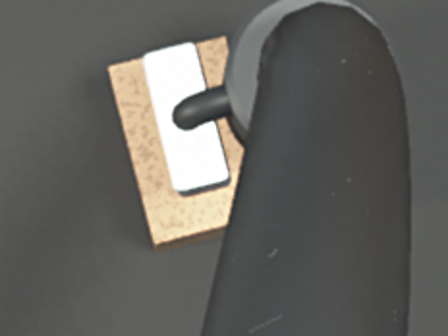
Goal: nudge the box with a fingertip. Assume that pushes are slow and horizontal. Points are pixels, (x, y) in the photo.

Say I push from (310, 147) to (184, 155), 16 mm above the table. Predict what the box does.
It slides along with almost no turn.
